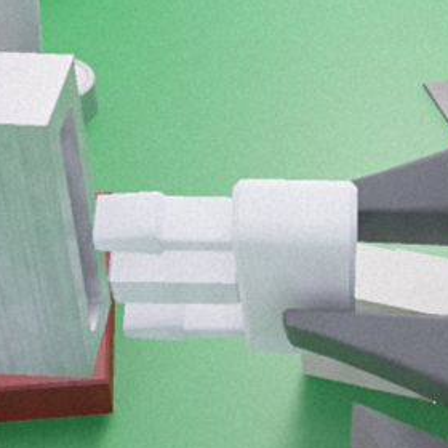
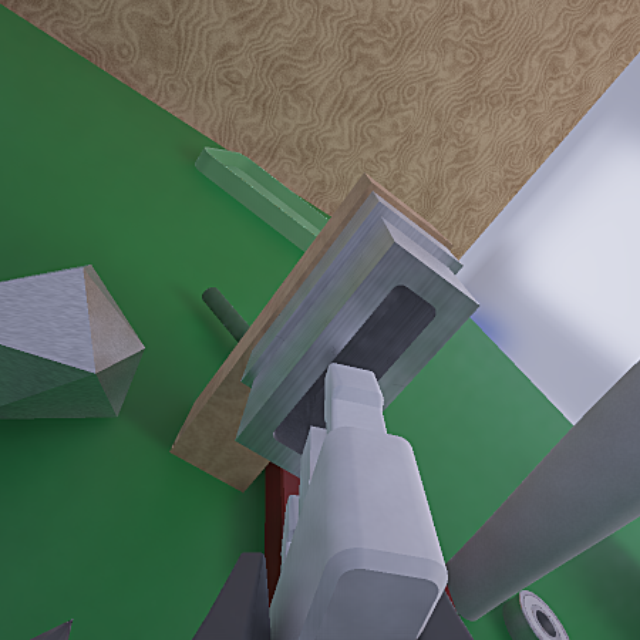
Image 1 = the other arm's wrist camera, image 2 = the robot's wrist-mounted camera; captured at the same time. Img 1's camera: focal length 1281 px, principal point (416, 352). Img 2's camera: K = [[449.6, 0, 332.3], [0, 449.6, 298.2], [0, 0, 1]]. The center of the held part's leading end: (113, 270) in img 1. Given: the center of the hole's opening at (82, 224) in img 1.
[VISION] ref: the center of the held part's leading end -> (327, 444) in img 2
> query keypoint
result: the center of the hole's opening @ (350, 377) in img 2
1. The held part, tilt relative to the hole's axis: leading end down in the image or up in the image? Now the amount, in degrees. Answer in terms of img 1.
down, 1°

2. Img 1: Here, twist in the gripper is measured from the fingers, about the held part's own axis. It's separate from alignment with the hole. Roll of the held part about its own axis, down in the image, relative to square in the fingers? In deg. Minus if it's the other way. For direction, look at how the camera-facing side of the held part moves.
-15

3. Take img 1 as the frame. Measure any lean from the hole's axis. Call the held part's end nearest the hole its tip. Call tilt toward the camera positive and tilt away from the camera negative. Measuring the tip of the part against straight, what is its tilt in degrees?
+2°

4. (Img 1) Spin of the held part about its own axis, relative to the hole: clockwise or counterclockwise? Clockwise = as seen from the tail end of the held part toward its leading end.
counterclockwise

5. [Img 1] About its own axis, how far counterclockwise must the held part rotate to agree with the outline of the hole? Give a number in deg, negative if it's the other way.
-21

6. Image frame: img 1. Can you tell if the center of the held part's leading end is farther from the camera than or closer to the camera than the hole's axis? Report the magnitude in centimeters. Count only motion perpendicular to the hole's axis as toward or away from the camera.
farther, 1.00 cm

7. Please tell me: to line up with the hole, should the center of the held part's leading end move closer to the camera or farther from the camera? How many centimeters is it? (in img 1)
closer, 1.00 cm

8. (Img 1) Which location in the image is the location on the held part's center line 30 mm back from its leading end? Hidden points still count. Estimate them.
(318, 273)

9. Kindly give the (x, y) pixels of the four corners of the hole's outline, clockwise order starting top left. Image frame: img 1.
(71, 100), (102, 299), (92, 335), (58, 135)

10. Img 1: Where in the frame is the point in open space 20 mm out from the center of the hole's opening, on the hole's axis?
(227, 229)

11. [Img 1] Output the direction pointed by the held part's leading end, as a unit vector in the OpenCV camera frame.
[-1.00, -0.01, -0.05]

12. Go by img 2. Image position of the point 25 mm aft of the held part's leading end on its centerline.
(331, 594)

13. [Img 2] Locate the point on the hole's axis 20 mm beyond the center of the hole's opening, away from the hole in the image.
(356, 464)

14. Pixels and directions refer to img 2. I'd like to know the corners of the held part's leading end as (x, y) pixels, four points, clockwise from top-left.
(329, 362), (375, 372), (325, 515), (285, 508)

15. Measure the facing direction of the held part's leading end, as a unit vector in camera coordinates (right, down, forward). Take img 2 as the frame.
[-0.03, -0.37, 0.93]

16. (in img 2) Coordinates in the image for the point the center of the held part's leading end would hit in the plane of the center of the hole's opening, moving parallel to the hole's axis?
(327, 436)

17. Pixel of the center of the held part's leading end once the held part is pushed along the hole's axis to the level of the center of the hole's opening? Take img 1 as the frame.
(97, 270)

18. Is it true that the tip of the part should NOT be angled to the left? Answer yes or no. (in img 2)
yes
